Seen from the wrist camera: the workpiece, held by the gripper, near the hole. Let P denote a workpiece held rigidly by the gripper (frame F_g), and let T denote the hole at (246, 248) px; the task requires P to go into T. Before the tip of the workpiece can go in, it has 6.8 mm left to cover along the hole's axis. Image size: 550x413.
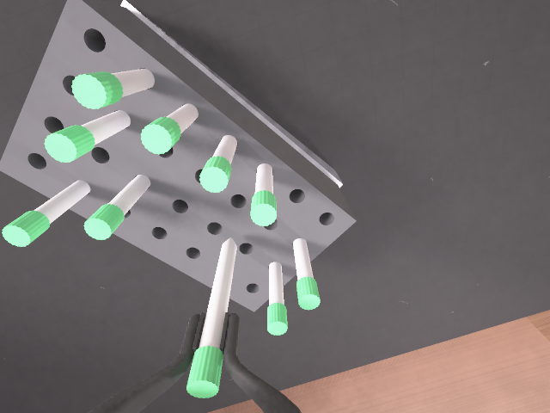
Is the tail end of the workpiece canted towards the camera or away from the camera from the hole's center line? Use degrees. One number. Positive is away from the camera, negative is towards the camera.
0.5
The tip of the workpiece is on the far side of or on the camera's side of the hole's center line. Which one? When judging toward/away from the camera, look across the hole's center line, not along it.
Camera's side
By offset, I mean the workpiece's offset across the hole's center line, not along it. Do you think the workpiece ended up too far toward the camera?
Yes
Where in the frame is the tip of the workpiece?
(230, 239)
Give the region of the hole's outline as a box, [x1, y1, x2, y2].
[239, 242, 253, 254]
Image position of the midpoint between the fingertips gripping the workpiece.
(215, 316)
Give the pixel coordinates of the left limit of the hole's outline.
(239, 247)
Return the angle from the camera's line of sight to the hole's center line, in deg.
37.1°
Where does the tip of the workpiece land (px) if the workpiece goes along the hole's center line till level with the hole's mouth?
(232, 232)
